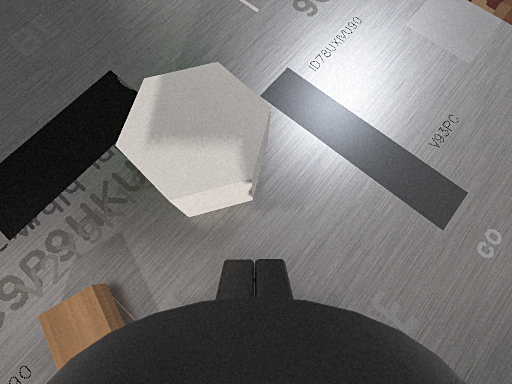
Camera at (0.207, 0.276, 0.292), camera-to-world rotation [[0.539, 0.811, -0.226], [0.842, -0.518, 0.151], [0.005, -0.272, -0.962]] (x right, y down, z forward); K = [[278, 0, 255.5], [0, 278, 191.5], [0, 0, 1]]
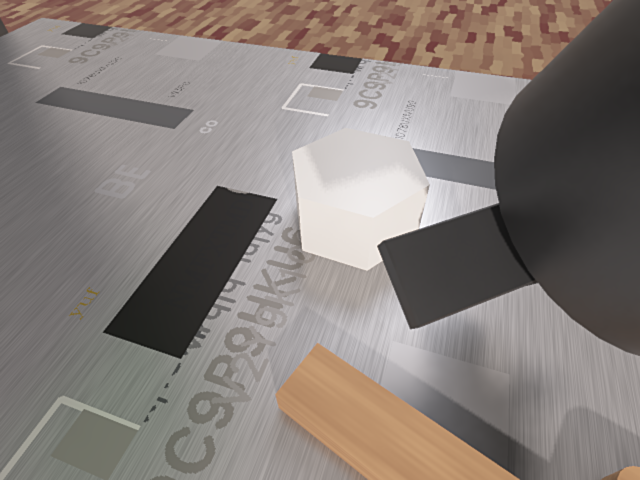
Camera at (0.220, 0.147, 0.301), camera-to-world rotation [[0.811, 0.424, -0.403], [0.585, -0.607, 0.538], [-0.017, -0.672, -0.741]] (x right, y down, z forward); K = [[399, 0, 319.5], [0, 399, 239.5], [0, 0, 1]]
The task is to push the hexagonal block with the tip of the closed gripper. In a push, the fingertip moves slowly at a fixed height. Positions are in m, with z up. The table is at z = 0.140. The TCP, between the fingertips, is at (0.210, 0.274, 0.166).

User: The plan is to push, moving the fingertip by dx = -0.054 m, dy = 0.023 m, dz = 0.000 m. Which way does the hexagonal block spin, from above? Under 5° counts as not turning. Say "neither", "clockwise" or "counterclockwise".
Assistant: counterclockwise

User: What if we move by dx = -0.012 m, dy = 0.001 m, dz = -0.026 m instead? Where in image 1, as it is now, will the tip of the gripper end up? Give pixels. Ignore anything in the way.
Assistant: (243, 257)
